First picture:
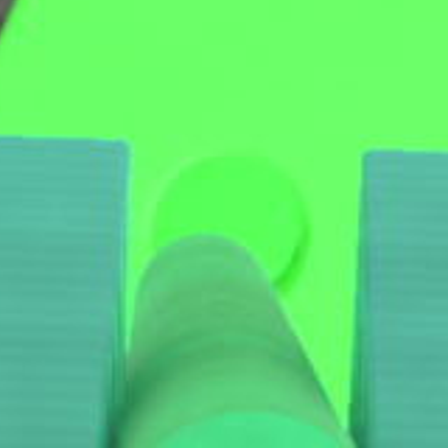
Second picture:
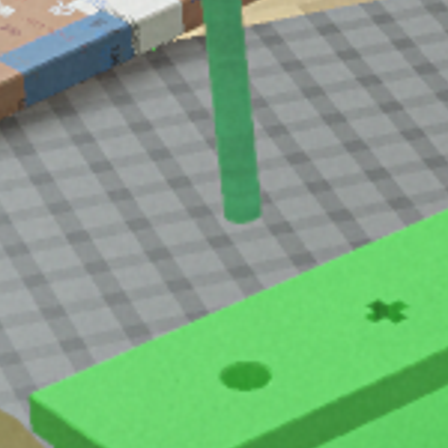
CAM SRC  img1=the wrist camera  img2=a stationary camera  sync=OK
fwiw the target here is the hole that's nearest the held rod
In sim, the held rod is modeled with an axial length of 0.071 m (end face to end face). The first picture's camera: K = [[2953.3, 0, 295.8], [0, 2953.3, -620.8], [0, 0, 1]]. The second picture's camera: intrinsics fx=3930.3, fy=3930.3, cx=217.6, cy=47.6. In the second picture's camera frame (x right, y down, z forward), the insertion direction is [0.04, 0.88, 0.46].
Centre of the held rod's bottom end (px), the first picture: (202, 305)
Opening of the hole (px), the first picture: (226, 234)
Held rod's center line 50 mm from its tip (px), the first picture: (227, 445)
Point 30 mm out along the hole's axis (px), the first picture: (220, 297)
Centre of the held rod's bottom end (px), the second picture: (243, 213)
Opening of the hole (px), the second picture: (246, 375)
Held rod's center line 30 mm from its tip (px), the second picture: (226, 53)
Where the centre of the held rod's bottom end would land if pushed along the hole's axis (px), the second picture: (250, 376)
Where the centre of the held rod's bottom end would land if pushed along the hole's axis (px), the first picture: (212, 237)
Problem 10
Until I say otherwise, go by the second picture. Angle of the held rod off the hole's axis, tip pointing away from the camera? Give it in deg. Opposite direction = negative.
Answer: 1
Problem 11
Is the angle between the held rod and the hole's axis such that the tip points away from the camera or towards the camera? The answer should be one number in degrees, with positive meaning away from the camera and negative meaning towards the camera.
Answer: 1
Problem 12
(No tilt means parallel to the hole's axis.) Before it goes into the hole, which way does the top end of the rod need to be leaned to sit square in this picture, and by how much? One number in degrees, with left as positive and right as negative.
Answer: -3°
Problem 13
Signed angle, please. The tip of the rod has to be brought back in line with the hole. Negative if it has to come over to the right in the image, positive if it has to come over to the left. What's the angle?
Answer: 3°
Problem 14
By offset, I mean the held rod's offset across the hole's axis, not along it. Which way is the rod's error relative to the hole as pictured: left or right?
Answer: Right
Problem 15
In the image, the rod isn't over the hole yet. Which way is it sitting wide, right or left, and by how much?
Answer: Right, 0.7 mm
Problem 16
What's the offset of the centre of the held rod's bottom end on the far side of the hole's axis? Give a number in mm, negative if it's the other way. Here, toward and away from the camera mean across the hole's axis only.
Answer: -0.2
